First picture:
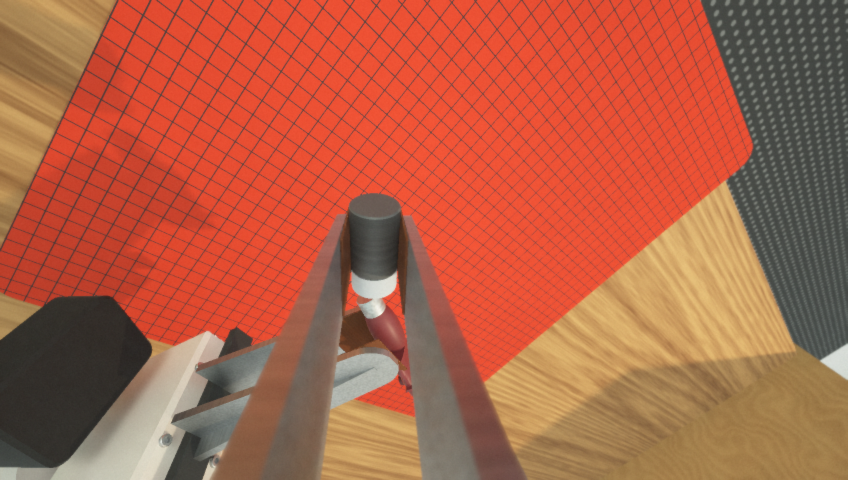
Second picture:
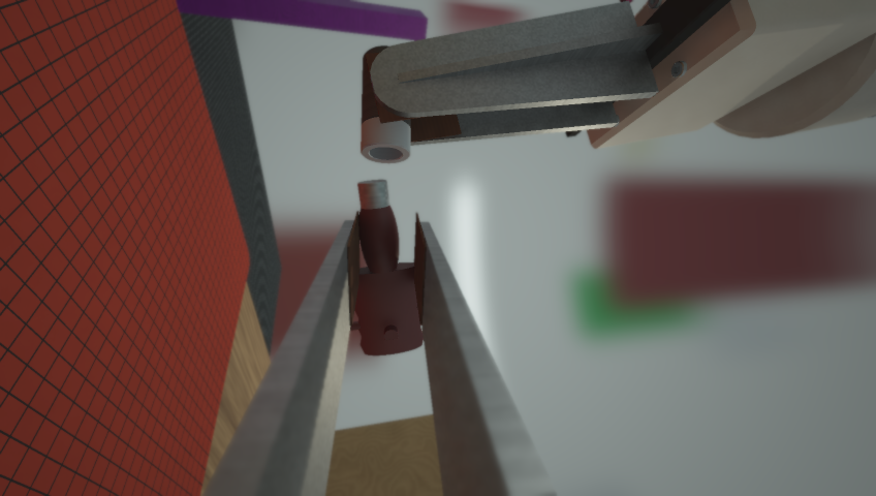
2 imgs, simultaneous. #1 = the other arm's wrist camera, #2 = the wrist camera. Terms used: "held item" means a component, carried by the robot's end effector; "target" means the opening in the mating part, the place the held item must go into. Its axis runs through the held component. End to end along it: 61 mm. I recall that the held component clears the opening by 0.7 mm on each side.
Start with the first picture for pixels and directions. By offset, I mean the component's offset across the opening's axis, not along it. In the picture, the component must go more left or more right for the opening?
More right

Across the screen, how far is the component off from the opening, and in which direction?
2.8 mm to the left

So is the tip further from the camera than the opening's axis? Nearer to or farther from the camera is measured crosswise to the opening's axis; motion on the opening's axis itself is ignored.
Yes

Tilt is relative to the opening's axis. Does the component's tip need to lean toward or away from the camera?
It needs to lean toward the camera.

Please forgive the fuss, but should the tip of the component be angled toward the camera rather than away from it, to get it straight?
Yes

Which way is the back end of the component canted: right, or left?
It's canted right.
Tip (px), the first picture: (366, 295)
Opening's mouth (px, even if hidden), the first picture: (374, 283)
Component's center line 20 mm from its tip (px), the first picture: (387, 330)
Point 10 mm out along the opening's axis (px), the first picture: (373, 302)
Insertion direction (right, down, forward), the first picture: [0.09, -0.81, -0.57]
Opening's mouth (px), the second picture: (385, 154)
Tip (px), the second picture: (372, 181)
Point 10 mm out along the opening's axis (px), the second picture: (385, 183)
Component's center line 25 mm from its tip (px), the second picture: (381, 256)
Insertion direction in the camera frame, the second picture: [-0.01, -0.99, 0.15]
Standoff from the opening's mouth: 10.4 mm
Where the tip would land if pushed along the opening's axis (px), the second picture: (372, 150)
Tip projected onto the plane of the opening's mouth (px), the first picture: (366, 276)

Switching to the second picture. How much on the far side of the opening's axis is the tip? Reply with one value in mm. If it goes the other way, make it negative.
-2.8

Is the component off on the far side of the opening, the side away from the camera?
No

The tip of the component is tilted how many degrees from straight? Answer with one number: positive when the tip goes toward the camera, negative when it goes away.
+25°

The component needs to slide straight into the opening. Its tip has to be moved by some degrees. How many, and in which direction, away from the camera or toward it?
25 degrees, away from the camera.
